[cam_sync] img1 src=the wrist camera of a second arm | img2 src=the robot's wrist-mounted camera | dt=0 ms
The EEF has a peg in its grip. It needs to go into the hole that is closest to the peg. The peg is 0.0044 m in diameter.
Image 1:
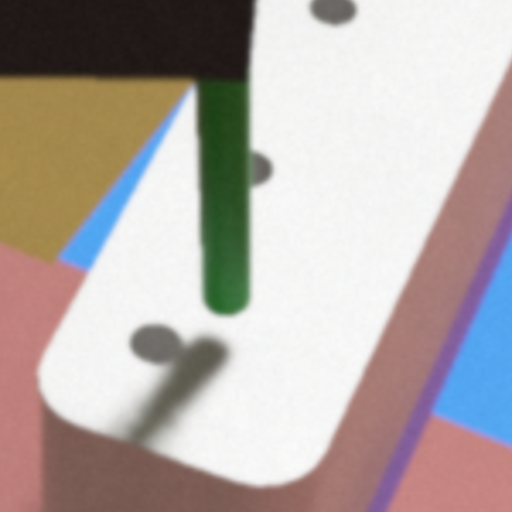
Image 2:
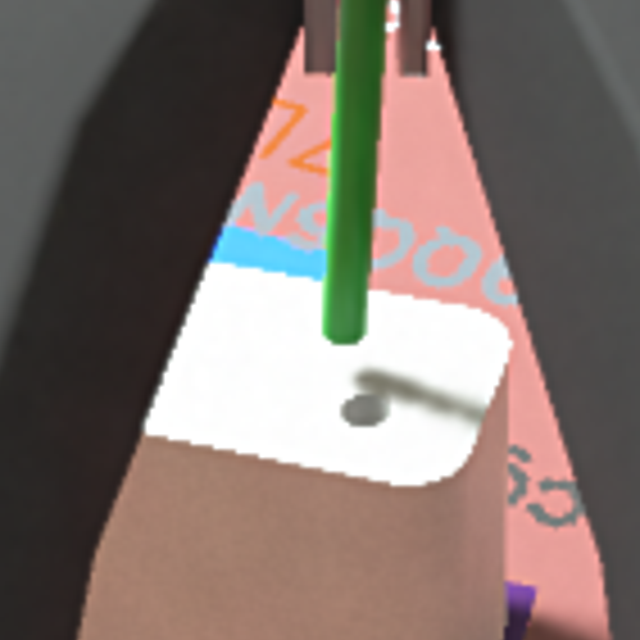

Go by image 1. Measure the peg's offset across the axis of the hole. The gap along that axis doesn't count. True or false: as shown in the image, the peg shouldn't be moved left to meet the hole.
False
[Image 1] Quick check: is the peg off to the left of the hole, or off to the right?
It's off to the right.
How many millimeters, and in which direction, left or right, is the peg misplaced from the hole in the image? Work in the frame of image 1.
5.7 mm, right
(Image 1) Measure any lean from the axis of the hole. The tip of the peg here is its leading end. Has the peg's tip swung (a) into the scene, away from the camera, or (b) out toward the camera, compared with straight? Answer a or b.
a
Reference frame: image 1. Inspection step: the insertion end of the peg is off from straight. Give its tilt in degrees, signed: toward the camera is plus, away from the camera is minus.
-4°
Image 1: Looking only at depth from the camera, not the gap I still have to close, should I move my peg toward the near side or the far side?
Toward the near side.
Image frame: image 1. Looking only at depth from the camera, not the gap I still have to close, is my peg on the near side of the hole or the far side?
It's on the far side.
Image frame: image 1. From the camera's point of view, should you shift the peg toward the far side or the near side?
The near side
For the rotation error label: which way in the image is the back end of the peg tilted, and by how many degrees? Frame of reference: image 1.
Left, 4°
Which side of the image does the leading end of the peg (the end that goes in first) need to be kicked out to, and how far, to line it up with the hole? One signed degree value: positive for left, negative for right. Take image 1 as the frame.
4°
